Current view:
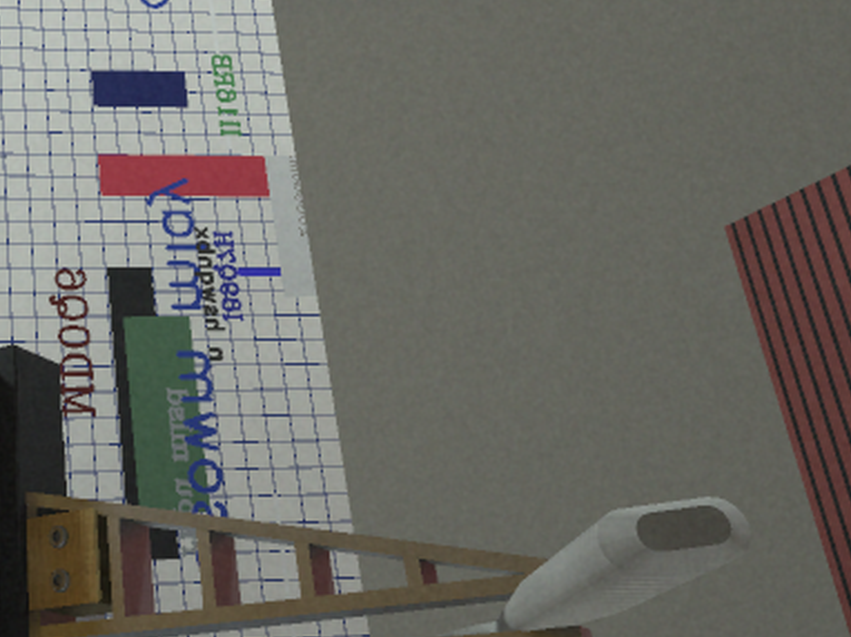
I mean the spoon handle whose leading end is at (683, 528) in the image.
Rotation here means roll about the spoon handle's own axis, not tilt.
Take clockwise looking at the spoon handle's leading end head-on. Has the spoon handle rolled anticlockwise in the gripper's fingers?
Yes
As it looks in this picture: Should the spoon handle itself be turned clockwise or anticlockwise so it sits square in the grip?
Clockwise
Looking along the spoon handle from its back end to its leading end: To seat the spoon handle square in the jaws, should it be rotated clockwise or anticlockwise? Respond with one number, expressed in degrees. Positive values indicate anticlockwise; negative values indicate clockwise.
5
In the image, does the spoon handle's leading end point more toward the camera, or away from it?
Toward
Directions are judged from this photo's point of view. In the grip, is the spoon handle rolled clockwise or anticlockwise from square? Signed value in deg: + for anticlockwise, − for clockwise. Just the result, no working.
5
